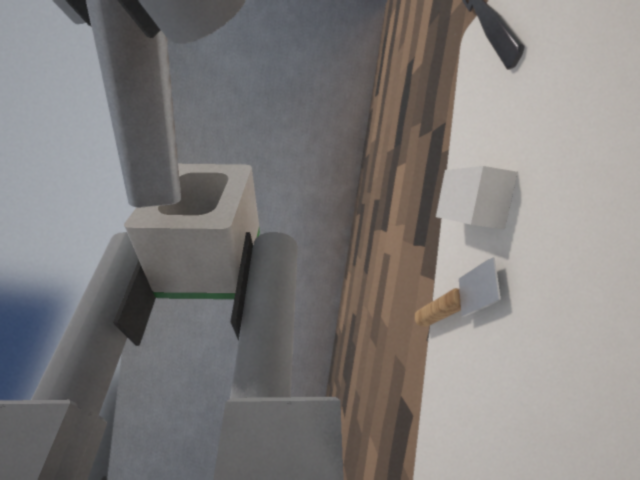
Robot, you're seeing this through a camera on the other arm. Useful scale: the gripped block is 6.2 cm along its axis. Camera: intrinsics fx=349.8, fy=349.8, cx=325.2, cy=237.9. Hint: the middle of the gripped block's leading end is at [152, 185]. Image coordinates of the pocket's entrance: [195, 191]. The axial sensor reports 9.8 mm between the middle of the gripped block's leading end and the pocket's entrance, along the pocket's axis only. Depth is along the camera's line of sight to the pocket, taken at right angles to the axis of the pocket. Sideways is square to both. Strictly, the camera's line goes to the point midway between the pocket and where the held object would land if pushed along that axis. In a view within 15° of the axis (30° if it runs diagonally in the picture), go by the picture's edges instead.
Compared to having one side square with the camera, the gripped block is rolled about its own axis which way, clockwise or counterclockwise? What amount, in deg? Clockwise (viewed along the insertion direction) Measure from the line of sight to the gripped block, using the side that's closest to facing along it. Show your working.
Across its tip, its midline runs from [130, 187] to [172, 183]
Square to the camera, that would run from [130, 186] to [172, 184]
So it's rolled about 2° counterclockwise
Answer: 2° counterclockwise
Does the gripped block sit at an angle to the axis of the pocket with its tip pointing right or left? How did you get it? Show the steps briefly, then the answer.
Tip at [152, 185]
30 mm back along its center line: [131, 47]
If it were straight, that would be at [104, 42]
The difference has a component of 26.4 px right
At about 6.05 px/mm, that's 26.4 / 6.05 = 4.4 mm
Its back end leans asin(4.4 / 30) = 8° that way, so its tip points left
Answer: Left
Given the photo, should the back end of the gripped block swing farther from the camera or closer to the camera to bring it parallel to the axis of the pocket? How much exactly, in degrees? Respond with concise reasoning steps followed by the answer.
If it were straight, the gripped block would be seen about 63° from end-on
It's seen about 56° from end-on
Its back end leans 63 - 56 = 7° closer to the camera, so its tip points farther from the camera
Answer: 7° farther
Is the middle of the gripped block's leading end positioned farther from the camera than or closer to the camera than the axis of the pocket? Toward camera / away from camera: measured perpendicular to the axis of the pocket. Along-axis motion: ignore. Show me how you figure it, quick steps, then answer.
Tip at [152, 185], pocket at [195, 191]
Gap along the axis ≈ 9.8 mm
Pushed straight in, it lands at [163, 219]
Its miss has a component of 19.6 px closer to the camera
Scale that way ≈ 1.94 px/mm
Offset = 19.6 / 1.94 = 10.1 mm
Answer: Closer
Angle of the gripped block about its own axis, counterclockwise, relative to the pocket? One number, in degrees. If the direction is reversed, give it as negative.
26
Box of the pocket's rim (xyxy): [158, 172, 228, 215]
